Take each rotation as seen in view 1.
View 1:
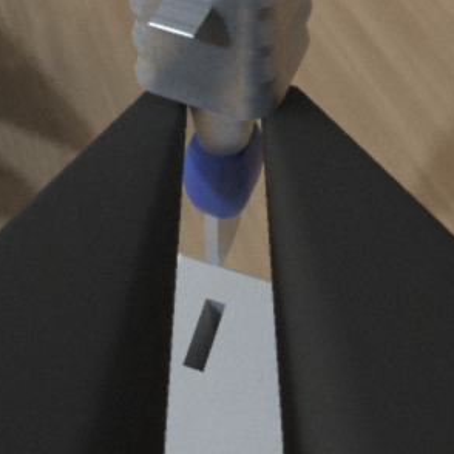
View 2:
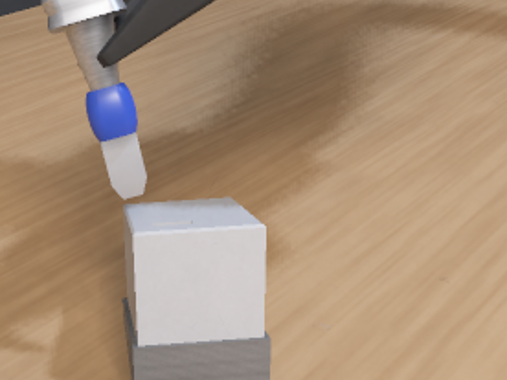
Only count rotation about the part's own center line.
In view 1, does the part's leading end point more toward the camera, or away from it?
Away
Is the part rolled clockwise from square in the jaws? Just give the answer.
Yes
